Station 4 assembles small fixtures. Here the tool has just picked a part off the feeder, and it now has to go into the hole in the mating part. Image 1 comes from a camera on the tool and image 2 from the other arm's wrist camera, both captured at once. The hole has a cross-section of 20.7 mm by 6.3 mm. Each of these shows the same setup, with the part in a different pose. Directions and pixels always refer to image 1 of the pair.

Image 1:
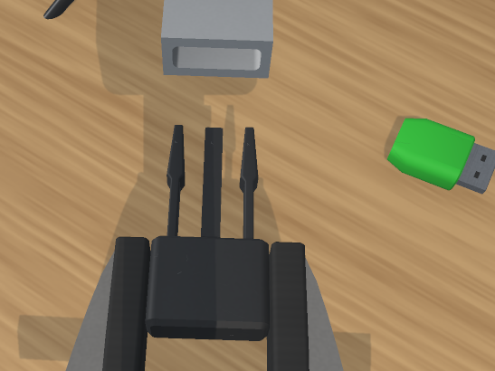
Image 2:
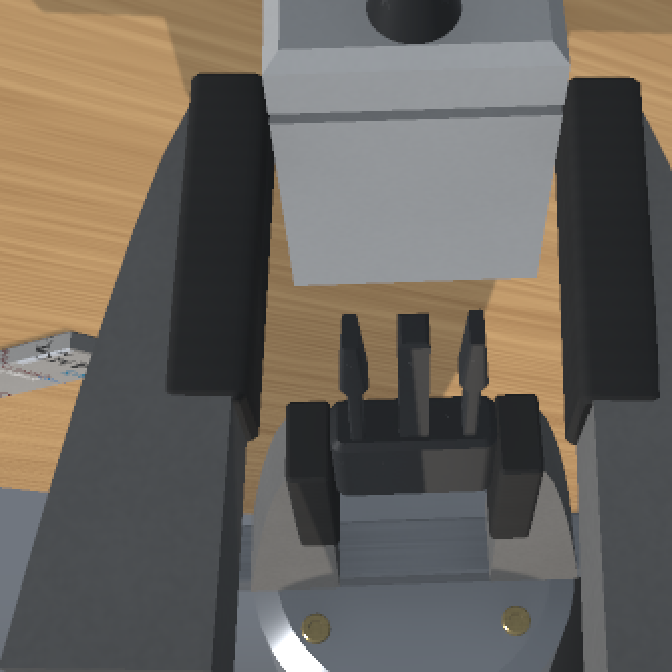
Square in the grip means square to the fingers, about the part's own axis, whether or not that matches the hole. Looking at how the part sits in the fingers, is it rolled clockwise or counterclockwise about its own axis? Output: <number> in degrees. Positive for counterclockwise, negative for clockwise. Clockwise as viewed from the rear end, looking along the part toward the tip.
0.0
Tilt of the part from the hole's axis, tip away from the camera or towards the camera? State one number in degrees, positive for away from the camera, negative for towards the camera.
0.0
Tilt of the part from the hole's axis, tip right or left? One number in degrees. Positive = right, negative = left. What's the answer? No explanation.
0.0
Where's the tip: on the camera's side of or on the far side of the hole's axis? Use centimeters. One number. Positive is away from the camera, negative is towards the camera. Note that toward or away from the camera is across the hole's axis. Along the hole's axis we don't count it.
0.00
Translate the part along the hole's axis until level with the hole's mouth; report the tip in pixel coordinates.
(216, 58)

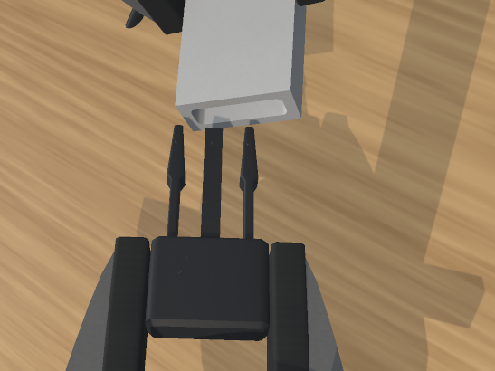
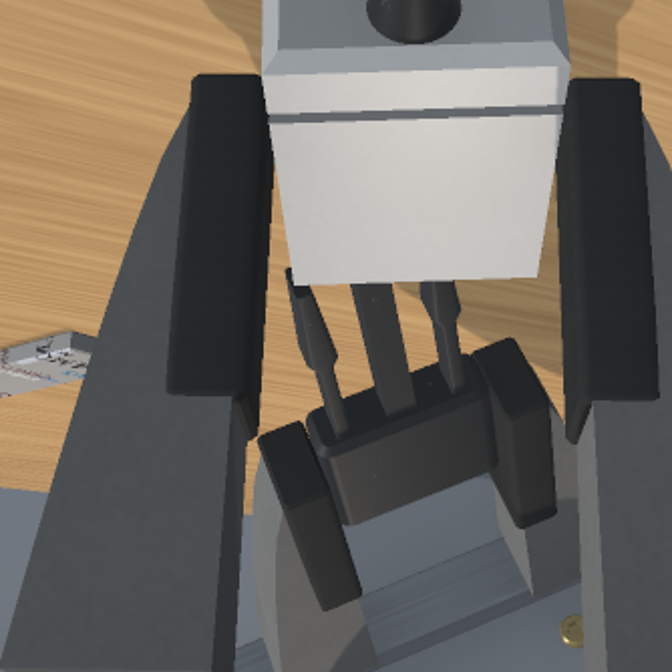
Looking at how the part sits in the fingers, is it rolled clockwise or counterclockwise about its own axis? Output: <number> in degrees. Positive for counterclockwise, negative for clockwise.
+0.6
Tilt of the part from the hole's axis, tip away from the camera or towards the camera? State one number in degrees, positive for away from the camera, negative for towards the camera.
+11.6
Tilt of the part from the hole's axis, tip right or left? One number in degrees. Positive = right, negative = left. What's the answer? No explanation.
-2.3
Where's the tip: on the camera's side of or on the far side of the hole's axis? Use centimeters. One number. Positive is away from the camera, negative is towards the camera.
+0.20
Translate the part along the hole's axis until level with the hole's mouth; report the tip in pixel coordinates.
(215, 115)
